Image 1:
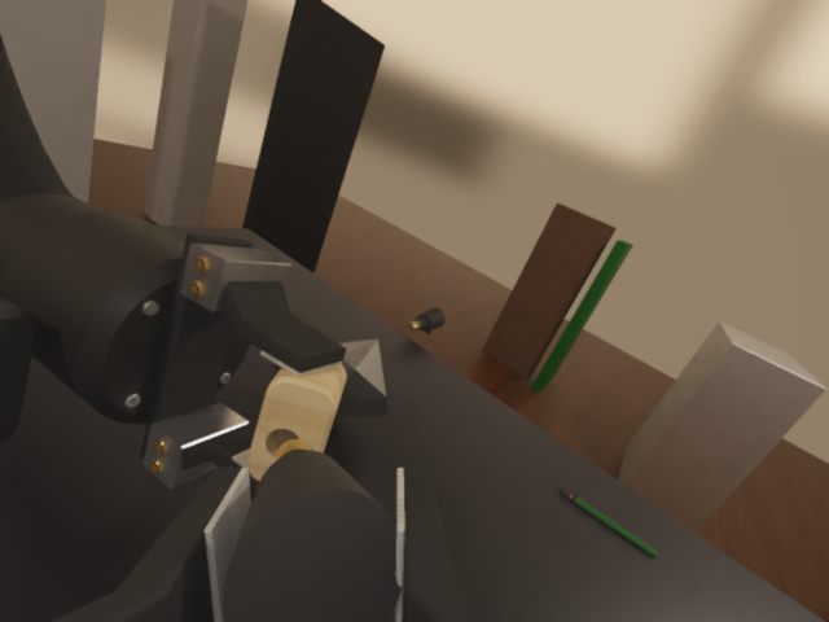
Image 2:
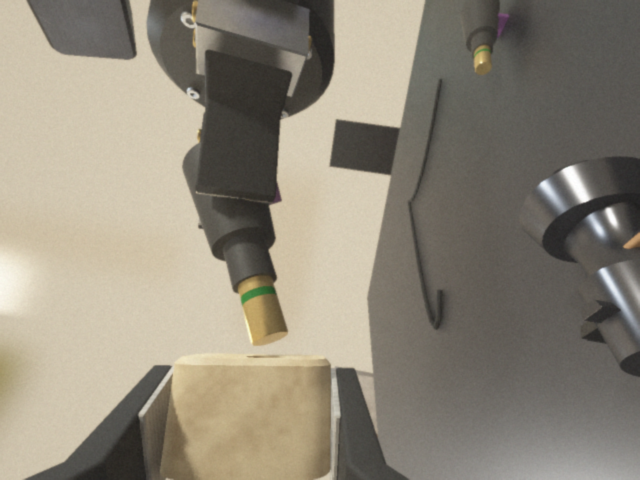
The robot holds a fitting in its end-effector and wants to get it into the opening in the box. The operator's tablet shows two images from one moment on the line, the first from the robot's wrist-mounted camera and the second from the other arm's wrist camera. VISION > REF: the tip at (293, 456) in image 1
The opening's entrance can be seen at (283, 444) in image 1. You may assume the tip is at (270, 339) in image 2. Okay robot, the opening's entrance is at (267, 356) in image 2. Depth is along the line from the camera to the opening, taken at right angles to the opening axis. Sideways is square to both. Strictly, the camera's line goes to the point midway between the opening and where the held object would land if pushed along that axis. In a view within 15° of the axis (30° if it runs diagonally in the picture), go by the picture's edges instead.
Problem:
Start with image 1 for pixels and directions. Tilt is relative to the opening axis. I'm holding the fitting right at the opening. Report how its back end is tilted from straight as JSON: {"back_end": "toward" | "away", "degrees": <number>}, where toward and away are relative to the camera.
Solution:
{"back_end": "toward", "degrees": 21.7}
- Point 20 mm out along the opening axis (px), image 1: (261, 488)
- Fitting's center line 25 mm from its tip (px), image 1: (300, 488)
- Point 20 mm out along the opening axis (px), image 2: (272, 275)
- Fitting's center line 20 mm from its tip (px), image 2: (252, 272)
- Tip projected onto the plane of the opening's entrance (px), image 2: (269, 355)
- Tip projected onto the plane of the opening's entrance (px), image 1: (297, 448)
